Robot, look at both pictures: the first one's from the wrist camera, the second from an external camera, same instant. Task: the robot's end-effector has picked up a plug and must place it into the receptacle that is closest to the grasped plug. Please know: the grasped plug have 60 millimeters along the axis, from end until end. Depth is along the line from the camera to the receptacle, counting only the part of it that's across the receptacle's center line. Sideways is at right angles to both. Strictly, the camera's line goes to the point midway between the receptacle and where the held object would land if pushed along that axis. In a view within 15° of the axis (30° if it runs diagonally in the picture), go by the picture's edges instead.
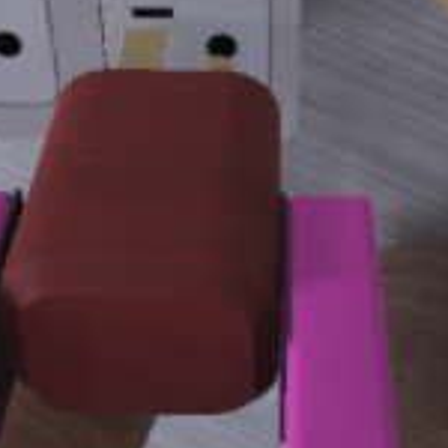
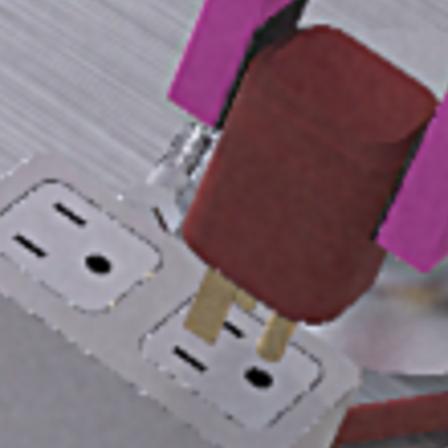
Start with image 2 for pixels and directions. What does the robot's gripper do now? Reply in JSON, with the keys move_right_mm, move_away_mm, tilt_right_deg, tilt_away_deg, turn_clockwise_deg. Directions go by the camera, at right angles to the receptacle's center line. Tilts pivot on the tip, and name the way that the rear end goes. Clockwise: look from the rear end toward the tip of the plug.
{"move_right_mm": 0.2, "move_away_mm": 0.0, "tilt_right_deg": 0, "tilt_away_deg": 0, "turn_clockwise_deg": 0}
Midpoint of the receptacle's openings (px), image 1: [186, 46]
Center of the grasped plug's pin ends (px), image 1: [182, 66]
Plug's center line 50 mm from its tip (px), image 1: [148, 295]
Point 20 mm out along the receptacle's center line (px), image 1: [175, 118]
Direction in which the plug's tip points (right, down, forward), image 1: [0.01, -0.59, 0.81]
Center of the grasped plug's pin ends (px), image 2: [241, 335]
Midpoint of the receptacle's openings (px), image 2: [231, 359]
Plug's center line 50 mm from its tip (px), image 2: [335, 126]
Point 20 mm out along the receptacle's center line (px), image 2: [267, 279]
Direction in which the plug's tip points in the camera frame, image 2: [-0.21, 0.66, 0.72]
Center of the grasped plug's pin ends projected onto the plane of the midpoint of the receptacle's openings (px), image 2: [231, 358]
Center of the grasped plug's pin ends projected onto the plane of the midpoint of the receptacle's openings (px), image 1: [185, 46]
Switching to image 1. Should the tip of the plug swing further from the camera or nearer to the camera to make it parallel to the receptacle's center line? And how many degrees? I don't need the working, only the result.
0°
